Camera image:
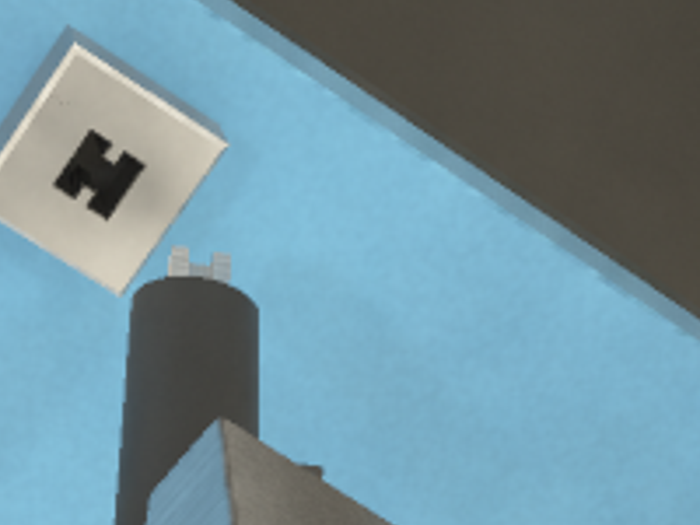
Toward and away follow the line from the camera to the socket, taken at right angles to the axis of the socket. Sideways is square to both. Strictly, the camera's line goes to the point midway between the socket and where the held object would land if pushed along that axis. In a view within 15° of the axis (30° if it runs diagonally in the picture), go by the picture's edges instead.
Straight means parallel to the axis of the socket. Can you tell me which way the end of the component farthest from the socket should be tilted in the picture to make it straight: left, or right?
Right

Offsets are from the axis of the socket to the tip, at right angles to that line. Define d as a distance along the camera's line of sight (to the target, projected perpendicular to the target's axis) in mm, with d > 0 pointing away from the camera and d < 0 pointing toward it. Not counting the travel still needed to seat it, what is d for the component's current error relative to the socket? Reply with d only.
6.2

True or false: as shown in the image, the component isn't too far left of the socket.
True

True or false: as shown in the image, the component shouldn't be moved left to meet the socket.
False

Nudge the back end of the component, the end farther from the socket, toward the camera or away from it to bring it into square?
Toward the camera

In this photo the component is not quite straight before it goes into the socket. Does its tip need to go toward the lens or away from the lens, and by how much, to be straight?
Away from the lens, 6.7°

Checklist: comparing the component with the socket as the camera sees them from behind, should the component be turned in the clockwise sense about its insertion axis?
Yes

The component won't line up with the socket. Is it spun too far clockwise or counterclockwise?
It's spun 26.5° too far counterclockwise.

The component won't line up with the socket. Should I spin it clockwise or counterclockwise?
Spin it 26.5° clockwise.
